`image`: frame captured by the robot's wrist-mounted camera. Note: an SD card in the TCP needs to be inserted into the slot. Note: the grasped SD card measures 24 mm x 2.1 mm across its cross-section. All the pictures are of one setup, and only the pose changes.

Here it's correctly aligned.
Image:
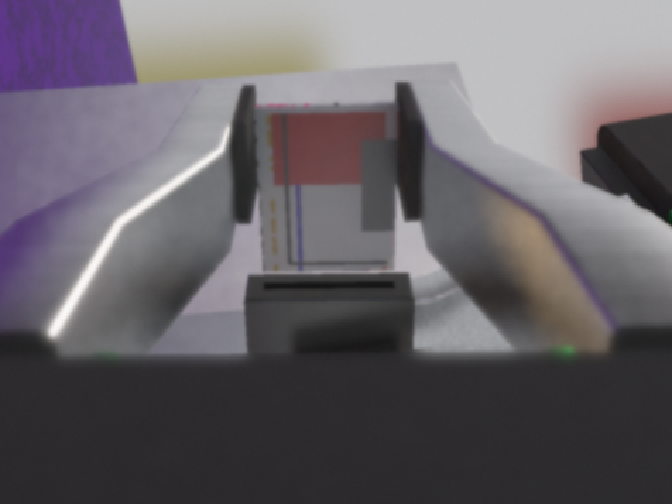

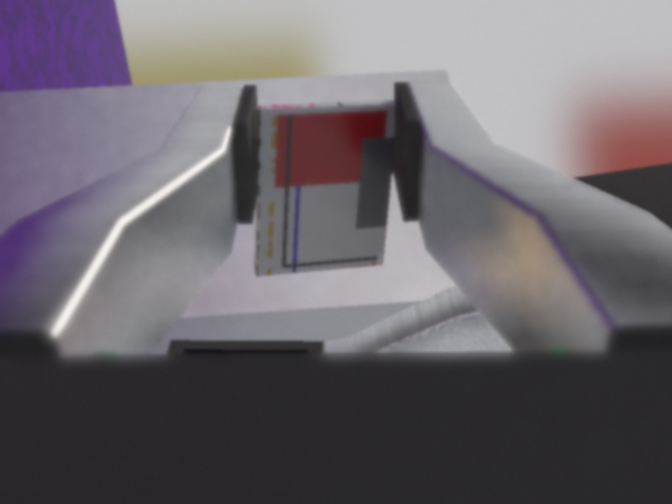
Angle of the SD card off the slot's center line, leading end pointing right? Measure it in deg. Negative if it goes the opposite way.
-3

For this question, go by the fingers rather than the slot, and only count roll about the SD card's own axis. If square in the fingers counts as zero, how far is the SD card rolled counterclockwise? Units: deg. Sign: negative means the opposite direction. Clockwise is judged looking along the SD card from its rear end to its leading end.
15

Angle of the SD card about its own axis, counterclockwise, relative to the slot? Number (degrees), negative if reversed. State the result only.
15
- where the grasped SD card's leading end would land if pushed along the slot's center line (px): (319,354)
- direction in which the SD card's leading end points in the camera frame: [-0.05, 0.93, 0.38]

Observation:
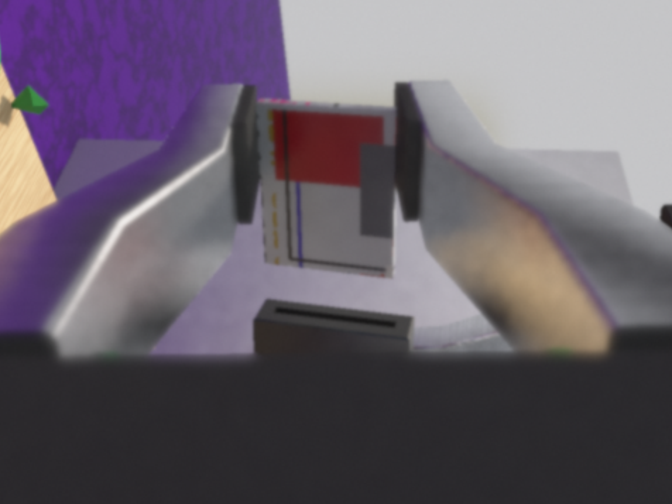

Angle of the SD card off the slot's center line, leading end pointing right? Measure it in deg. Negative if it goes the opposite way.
1

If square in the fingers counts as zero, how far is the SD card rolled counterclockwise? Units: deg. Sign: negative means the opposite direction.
-14

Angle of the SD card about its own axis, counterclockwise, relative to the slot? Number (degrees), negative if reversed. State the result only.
-1
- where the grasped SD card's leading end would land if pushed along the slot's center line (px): (328,336)
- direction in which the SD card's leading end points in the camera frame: [0.03, 0.93, 0.37]

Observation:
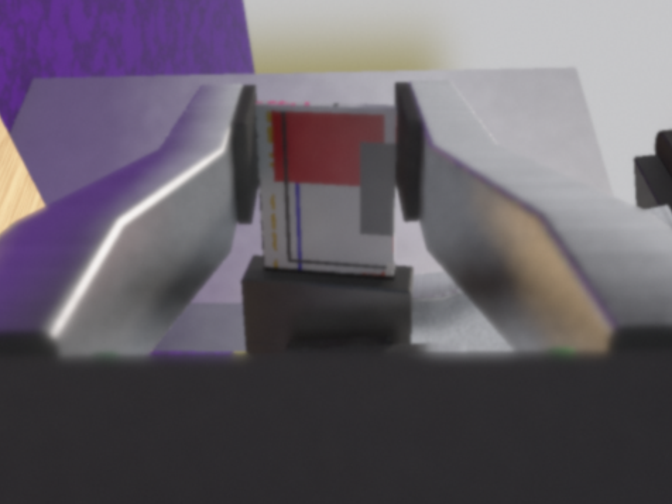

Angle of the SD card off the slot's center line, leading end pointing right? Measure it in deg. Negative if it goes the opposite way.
0

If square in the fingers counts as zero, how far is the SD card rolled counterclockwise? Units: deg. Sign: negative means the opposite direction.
-9

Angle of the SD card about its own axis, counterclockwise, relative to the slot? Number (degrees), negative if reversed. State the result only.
0
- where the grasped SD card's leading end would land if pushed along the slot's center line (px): (328,271)
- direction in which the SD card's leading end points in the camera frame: [0.03, 0.93, 0.37]
